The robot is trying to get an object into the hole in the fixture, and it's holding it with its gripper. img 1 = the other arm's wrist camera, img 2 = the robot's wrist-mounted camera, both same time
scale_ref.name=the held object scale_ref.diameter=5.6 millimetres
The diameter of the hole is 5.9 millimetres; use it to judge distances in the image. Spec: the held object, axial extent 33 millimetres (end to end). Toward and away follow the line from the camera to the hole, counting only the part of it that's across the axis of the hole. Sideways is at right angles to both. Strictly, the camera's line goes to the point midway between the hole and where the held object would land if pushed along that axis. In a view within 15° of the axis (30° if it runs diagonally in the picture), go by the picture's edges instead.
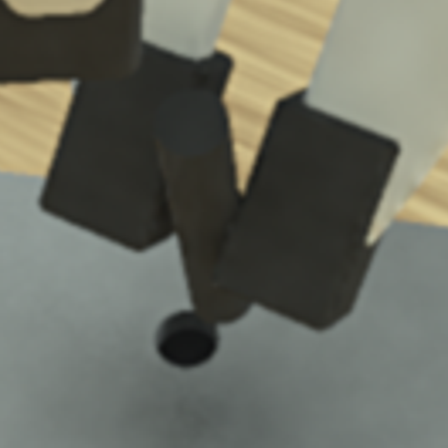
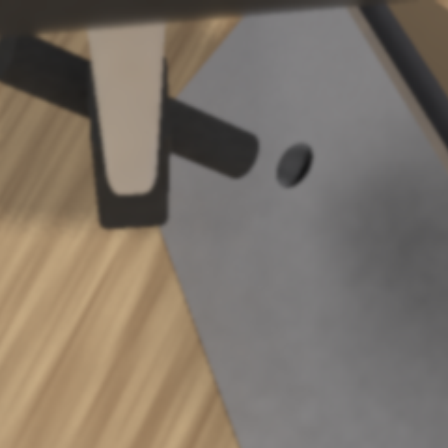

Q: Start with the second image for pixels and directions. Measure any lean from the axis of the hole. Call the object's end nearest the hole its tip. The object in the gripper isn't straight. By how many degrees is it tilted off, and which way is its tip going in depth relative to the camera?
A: 3°, tip toward the camera
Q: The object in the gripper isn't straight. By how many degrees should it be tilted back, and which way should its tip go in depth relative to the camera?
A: 3°, tip away from the camera
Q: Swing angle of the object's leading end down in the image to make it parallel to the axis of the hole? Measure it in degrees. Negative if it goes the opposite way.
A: 2
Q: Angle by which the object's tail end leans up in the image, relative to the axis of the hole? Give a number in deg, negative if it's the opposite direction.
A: -2
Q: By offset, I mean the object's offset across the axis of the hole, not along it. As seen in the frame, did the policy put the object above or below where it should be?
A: Below
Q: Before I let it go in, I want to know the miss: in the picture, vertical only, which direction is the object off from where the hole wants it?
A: Down
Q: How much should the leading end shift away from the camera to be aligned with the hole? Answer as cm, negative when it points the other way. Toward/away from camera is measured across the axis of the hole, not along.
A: 0.3
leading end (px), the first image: (222, 295)
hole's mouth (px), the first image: (186, 339)
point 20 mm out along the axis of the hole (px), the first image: (177, 240)
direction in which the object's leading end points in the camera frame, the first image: [0.24, 0.35, 0.91]
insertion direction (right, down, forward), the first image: [0.19, 0.40, 0.90]
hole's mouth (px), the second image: (294, 165)
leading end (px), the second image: (242, 156)
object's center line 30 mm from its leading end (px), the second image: (28, 63)
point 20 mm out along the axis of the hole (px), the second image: (179, 107)
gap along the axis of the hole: 1.1 cm
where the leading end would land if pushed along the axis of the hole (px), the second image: (302, 185)
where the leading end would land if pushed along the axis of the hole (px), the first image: (225, 346)
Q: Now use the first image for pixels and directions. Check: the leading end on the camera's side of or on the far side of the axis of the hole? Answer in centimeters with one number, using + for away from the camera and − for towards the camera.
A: -0.1
